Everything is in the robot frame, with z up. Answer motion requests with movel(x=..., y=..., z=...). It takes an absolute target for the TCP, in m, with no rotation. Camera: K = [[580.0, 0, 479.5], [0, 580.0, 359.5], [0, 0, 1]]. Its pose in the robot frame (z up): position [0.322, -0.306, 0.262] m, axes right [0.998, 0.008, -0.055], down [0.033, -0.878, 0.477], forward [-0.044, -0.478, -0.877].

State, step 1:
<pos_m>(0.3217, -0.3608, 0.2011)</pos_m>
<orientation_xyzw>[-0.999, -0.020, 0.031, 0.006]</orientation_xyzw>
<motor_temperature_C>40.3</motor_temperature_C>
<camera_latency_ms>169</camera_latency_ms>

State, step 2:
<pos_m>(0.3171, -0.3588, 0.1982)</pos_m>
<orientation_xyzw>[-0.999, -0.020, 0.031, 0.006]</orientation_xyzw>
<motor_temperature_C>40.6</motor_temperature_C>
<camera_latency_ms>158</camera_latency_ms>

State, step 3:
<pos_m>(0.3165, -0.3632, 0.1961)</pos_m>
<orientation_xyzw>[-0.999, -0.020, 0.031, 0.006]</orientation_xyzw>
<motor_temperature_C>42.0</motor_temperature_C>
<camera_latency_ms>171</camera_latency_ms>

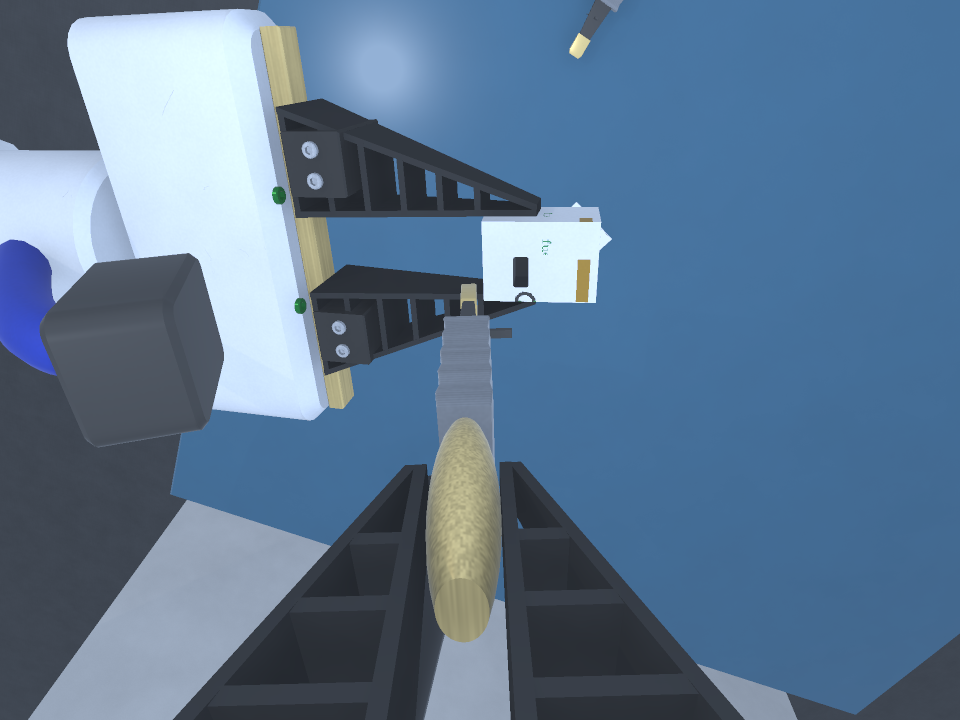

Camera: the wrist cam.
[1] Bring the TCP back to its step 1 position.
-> movel(x=0.3217, y=-0.3608, z=0.2011)
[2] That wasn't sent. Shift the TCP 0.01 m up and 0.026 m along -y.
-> movel(x=0.3165, y=-0.3892, z=0.2061)
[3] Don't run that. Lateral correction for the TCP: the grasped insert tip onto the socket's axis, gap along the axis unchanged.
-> movel(x=0.3291, y=-0.3600, z=0.1971)
